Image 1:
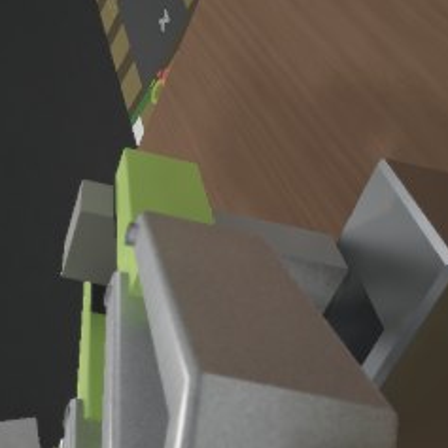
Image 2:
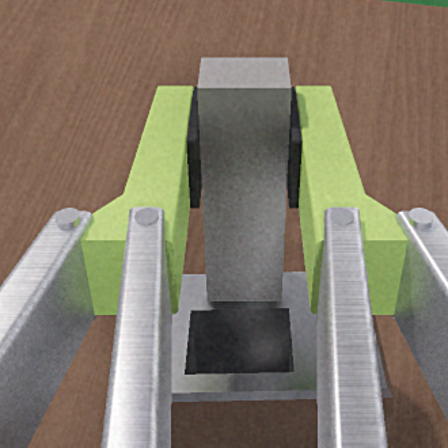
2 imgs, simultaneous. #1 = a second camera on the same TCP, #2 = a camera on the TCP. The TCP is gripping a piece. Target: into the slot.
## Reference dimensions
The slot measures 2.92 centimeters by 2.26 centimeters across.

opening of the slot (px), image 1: [344, 340]
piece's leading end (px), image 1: [322, 282]
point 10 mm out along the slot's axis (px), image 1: [306, 332]
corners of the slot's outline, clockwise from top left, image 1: [355, 269], [384, 329], [332, 412], [312, 348]
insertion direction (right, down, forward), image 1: [0.98, 0.21, 0.03]
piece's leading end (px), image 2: [244, 281]
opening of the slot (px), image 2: [239, 339]
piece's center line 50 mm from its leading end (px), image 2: [244, 149]
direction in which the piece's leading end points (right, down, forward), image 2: [0.00, 0.84, 0.54]
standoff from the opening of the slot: 0.9 mm
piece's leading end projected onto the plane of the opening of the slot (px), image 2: [244, 283]
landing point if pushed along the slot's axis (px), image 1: [325, 282]

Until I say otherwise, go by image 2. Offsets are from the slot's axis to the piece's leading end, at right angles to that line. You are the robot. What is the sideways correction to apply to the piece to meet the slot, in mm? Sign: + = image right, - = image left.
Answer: -2.3 mm

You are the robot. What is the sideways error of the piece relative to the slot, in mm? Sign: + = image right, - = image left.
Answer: +2.3 mm

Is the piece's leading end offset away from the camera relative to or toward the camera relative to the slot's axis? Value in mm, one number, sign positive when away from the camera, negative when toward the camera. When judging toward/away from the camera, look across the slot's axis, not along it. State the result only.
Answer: 21.6

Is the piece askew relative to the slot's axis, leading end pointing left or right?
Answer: left

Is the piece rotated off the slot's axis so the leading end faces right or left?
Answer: left

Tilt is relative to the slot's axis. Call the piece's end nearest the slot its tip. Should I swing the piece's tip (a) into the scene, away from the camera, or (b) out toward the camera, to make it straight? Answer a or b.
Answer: b

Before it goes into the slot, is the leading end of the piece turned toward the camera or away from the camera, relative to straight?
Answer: away
